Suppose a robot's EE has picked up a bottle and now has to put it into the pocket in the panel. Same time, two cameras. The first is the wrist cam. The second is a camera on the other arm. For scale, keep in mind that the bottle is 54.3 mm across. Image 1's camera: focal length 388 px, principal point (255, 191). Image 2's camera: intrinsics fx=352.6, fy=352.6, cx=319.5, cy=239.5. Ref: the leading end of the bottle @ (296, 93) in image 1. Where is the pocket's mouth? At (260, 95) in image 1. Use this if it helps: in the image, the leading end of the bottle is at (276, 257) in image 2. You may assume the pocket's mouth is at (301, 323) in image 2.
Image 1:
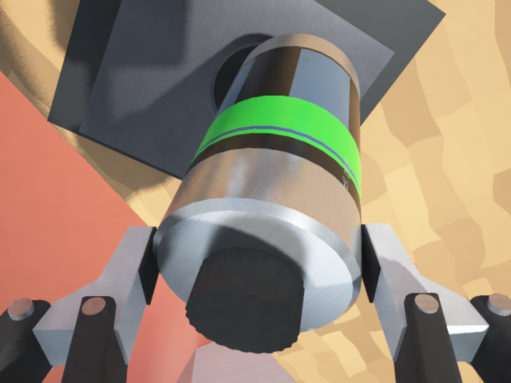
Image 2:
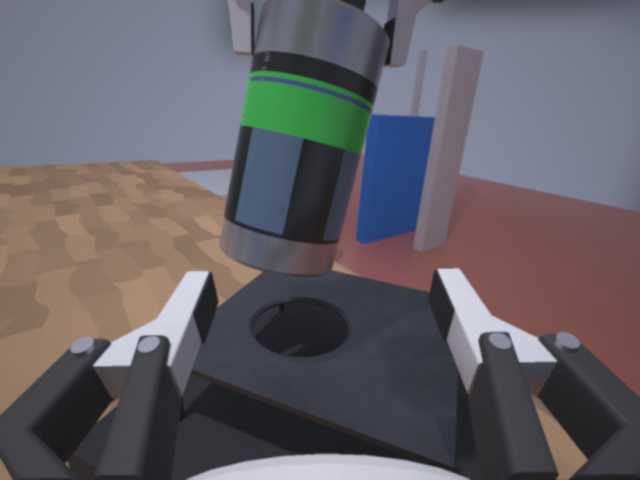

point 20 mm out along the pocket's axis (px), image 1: (261, 108)
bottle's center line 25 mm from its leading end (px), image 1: (289, 122)
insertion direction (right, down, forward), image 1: [0.00, -0.56, 0.83]
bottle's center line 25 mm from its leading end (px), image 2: (287, 205)
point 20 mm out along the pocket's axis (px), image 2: (302, 292)
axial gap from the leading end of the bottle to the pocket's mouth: 51 mm
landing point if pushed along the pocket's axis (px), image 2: (274, 345)
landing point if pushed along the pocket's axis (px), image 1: (288, 61)
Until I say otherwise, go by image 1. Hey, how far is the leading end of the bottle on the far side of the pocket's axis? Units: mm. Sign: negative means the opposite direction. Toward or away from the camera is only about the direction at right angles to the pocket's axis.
-17
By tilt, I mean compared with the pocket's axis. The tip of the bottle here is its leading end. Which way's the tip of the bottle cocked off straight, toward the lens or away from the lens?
Toward
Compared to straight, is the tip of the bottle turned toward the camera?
Yes
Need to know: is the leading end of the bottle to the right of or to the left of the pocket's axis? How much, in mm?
18 mm right
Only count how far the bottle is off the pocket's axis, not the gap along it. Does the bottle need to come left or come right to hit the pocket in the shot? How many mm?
Left, 18 mm
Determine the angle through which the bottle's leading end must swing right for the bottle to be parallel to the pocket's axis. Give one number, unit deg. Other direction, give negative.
-12
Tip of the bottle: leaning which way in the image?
Right
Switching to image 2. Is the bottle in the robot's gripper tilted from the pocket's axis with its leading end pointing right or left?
left
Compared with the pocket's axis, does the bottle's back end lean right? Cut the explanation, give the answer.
yes
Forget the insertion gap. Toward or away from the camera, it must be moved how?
Away from the camera
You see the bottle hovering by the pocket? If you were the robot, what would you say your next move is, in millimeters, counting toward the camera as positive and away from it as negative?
-20 mm
